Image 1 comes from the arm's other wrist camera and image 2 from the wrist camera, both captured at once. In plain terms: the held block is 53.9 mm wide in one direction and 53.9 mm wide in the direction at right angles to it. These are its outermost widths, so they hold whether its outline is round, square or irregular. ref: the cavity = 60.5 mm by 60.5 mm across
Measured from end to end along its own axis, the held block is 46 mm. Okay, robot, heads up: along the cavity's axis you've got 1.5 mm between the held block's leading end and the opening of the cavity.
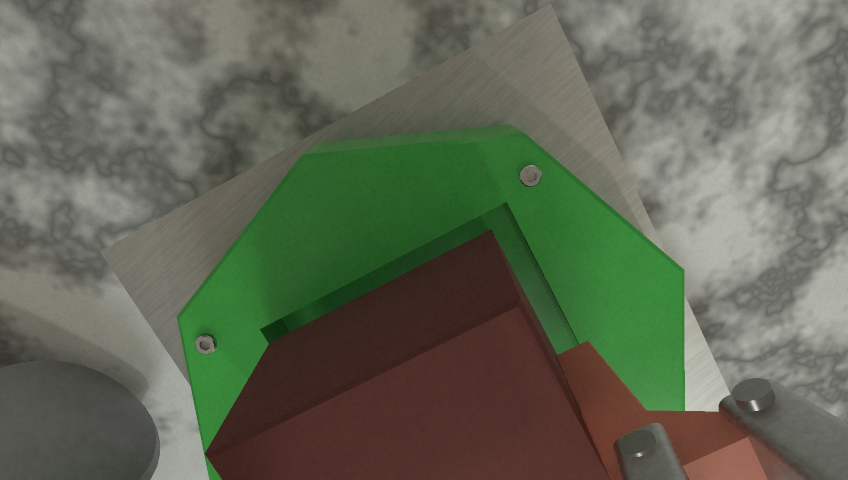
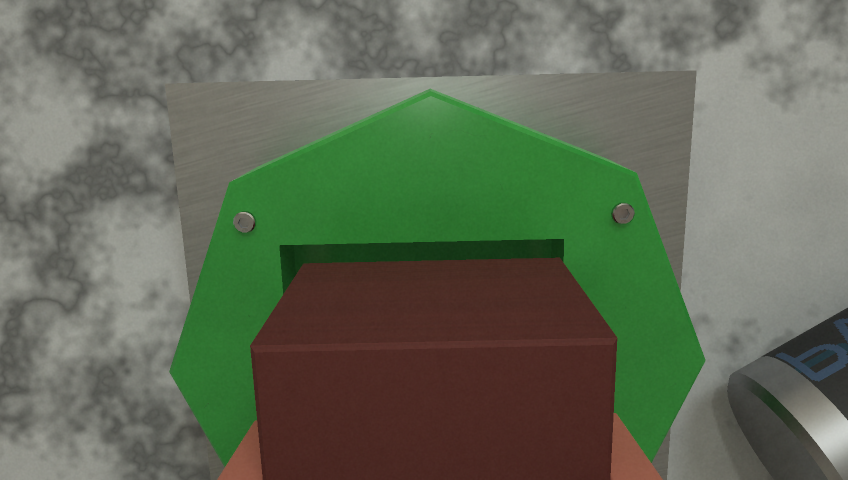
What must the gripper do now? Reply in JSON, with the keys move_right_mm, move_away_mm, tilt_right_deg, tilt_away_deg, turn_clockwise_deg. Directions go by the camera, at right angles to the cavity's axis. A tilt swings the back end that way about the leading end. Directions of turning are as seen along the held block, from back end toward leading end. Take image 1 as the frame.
{"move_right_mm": 1.9, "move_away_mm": -0.7, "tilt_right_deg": 0, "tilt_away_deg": 0, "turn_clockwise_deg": 0}
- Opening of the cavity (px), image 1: [445, 381]
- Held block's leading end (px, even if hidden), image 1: [437, 388]
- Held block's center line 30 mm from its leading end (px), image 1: [439, 464]
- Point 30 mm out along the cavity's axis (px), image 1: [449, 455]
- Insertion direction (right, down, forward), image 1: [0.00, -0.25, 0.97]
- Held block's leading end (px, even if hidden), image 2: [434, 376]
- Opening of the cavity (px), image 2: [424, 373]
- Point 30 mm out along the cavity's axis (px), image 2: [424, 445]
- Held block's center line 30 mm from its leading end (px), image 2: [435, 450]
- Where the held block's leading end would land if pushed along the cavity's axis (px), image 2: [434, 373]
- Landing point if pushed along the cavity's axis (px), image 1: [437, 385]
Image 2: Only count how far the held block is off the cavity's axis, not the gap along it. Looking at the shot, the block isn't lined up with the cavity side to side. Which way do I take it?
Left
